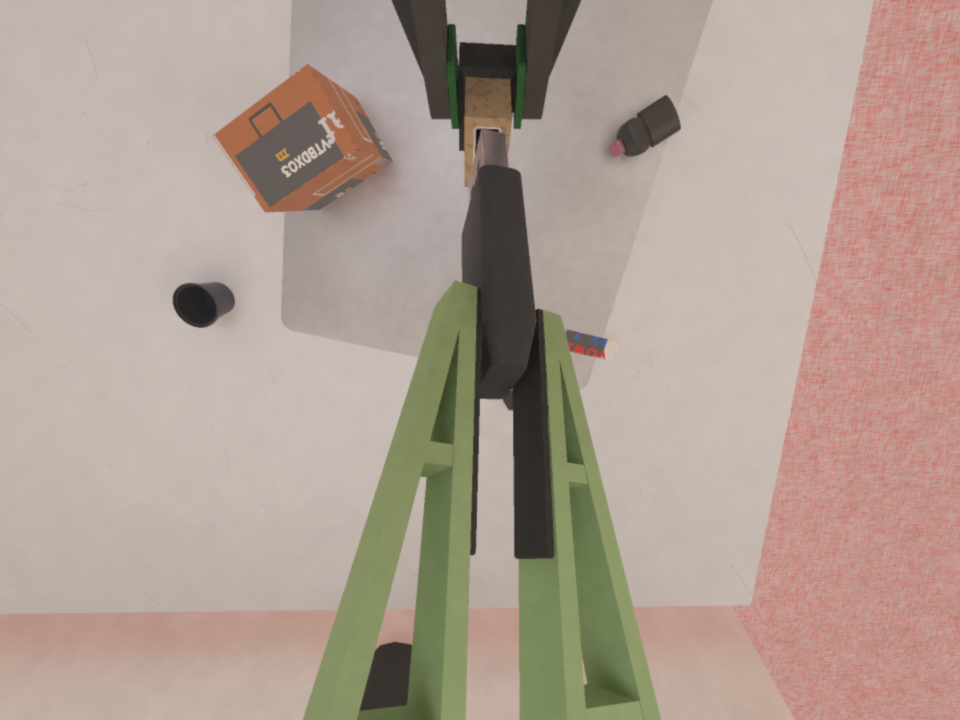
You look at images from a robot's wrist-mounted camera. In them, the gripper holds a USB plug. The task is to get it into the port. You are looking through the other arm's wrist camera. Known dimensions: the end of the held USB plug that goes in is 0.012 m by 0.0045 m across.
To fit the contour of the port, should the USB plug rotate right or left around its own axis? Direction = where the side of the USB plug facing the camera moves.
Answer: left
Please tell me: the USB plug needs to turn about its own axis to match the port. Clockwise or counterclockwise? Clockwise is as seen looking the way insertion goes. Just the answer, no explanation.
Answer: counterclockwise
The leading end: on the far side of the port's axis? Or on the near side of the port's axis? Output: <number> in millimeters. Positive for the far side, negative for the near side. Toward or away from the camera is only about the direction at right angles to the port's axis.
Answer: -7.3
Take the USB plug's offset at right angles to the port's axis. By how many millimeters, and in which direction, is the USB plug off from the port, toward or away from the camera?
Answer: 7.3 mm toward the camera
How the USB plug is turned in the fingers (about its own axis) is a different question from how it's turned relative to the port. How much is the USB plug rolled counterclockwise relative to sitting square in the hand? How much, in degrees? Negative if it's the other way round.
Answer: 15
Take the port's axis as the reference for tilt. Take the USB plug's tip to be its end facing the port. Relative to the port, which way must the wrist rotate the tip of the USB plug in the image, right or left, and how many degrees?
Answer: Right, 2 degrees
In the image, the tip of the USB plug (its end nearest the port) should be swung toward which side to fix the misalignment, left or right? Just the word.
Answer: right
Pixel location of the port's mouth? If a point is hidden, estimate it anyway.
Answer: [486, 155]
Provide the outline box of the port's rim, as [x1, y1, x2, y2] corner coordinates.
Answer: [474, 128, 499, 179]
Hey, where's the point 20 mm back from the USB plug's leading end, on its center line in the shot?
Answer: [490, 242]
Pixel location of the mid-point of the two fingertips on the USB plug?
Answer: [498, 311]
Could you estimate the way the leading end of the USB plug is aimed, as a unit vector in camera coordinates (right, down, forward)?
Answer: [-0.04, -0.90, 0.44]
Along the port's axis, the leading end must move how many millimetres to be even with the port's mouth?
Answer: 10.5 mm
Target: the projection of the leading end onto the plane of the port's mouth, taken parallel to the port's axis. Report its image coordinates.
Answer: [485, 123]
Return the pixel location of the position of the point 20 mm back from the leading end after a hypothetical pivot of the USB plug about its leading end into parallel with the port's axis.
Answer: [487, 242]
